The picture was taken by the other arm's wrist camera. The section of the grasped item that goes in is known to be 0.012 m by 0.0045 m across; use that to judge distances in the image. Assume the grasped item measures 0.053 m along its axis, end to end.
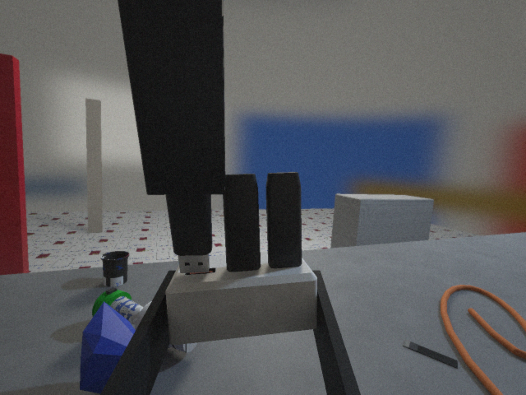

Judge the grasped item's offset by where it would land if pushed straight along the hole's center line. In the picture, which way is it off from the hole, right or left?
left

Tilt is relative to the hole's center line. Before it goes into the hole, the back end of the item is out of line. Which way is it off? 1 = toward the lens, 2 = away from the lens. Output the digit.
1
